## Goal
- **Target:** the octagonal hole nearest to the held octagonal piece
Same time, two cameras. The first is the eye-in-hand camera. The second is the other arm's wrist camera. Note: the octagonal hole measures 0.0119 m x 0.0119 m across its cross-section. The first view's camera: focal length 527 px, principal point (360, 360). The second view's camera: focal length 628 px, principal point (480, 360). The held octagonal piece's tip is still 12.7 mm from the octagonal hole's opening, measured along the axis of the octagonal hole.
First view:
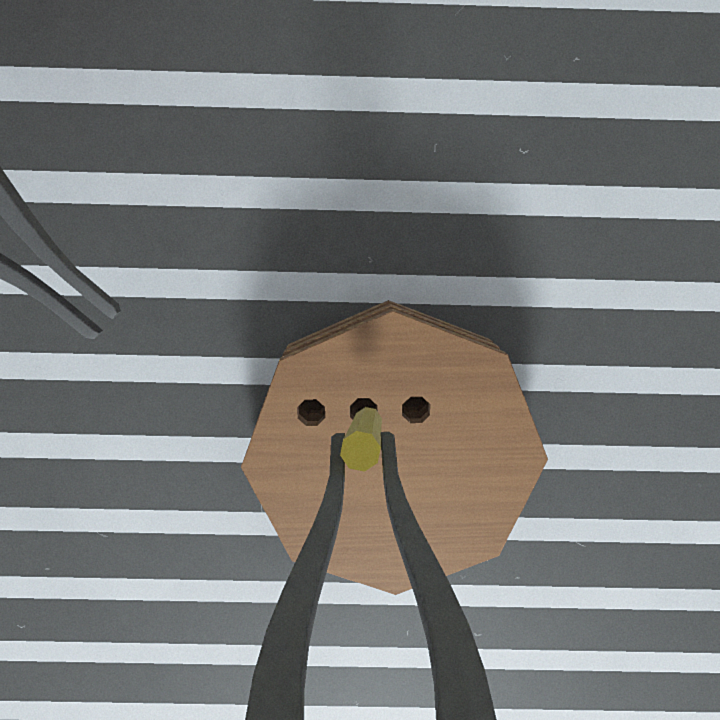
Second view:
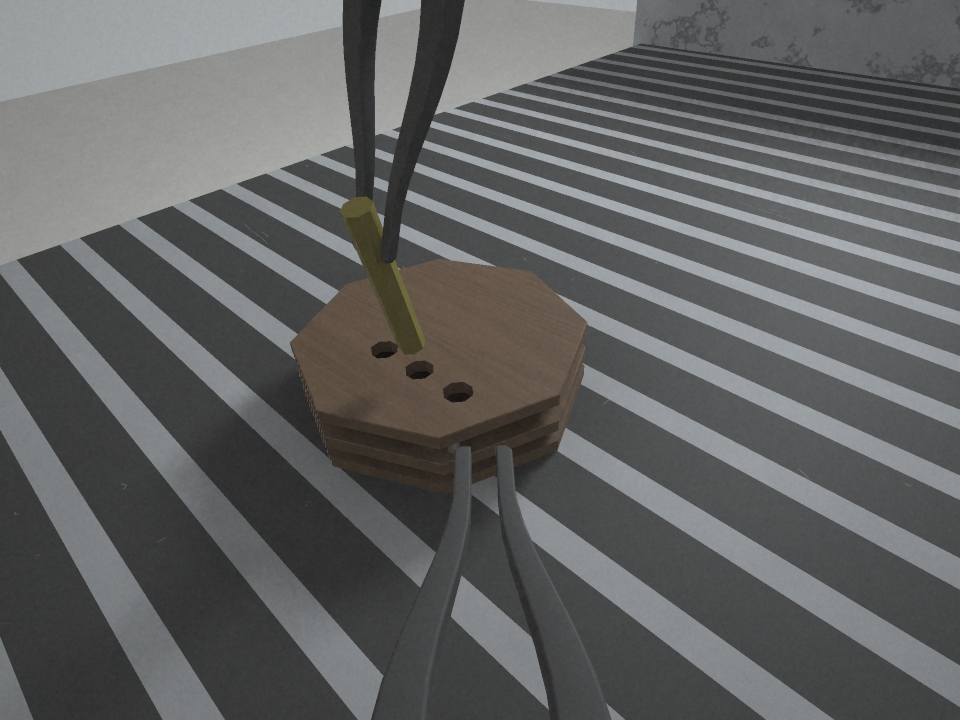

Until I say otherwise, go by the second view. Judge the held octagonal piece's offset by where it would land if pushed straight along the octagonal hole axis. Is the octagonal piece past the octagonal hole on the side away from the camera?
Yes
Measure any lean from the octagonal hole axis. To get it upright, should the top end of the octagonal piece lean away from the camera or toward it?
away
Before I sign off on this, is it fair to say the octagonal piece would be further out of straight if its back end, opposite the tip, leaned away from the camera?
No
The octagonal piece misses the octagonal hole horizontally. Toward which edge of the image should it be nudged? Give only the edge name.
right
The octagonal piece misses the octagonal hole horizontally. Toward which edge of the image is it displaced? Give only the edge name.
left
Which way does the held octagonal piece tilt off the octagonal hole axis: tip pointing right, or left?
right
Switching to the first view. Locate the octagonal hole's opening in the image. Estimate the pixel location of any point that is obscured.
(363, 411)
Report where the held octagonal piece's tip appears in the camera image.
(368, 420)
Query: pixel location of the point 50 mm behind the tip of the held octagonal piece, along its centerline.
(363, 440)
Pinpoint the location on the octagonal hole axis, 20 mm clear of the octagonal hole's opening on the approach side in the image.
(364, 428)
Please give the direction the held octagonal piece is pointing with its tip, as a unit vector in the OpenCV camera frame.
[0.05, 0.00, 1.00]
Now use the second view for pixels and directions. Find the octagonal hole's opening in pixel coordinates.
(419, 369)
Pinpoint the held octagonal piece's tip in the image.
(412, 344)
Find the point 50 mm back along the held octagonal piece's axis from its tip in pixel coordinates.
(374, 251)
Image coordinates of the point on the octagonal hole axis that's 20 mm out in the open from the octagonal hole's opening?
(413, 330)
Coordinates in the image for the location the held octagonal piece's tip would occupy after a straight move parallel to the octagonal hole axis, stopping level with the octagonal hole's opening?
(415, 368)
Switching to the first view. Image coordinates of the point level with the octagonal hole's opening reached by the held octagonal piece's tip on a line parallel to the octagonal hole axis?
(367, 410)
